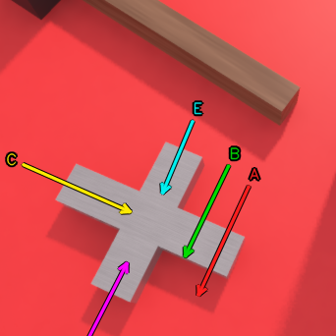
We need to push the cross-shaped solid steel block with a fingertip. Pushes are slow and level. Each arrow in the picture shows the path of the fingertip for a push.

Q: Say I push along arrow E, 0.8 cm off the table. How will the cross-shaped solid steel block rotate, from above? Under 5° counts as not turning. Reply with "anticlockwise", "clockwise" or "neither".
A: neither
